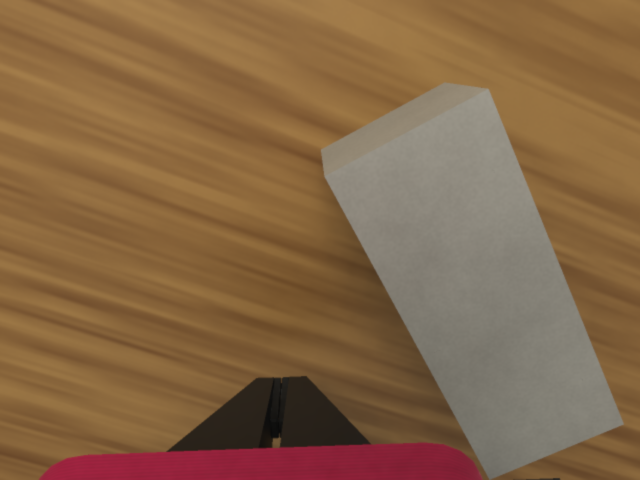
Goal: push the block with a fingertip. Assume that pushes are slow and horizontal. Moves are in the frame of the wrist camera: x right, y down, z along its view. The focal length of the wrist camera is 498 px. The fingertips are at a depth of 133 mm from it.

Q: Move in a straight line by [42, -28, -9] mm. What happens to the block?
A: It slides along with almost no turn.

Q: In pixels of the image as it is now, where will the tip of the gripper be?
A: [446, 282]

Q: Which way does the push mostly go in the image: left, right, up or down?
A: right

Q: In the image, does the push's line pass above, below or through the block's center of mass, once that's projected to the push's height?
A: Through it
